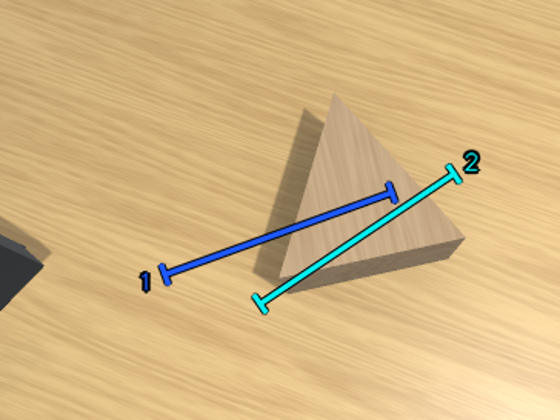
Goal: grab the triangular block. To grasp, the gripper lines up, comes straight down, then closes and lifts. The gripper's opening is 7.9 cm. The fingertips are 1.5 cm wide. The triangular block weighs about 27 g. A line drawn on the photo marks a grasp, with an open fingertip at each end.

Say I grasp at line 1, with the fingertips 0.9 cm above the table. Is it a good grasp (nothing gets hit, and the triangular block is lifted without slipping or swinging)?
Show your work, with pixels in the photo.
Open fingertips: (164, 274) and (391, 192)
Way in: a finger hits the triangular block at (390, 154).
Answer: No.
